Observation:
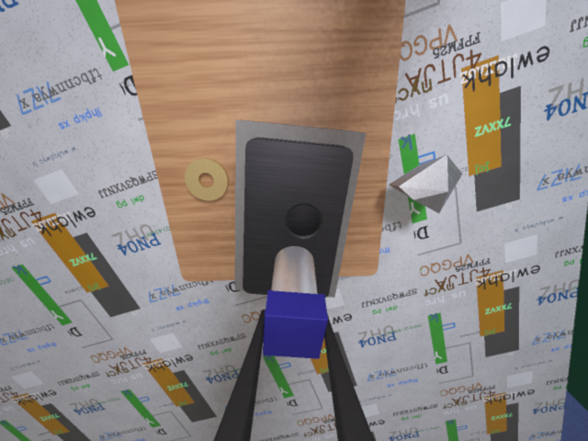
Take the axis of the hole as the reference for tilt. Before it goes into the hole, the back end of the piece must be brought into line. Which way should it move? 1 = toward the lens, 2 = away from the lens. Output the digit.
1
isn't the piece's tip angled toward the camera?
yes
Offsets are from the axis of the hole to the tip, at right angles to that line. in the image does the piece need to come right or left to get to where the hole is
right
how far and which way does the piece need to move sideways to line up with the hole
9.3 mm right
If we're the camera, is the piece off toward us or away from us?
away from us
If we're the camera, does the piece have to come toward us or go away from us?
toward us
